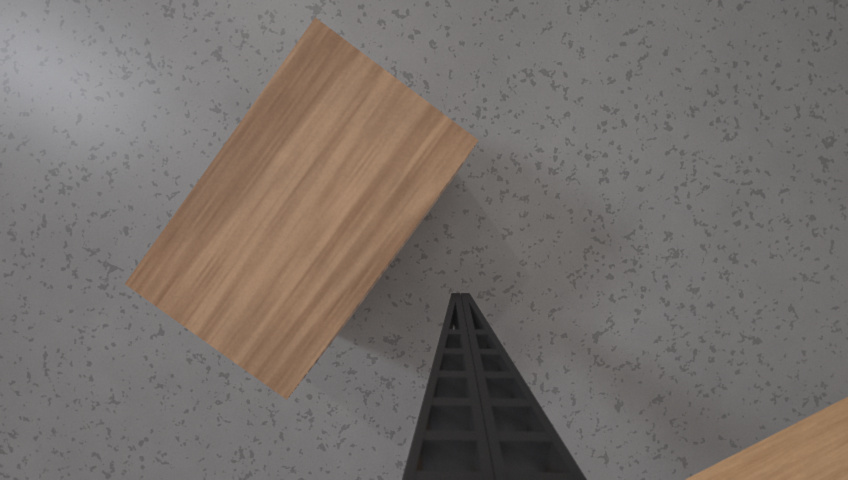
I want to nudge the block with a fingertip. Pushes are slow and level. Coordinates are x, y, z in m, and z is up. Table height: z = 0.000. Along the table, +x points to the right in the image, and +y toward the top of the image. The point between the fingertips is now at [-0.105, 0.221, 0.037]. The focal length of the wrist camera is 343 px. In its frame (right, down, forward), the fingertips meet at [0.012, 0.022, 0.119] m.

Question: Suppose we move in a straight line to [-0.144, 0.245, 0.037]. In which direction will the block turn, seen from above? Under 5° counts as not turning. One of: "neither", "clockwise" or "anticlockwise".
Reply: neither
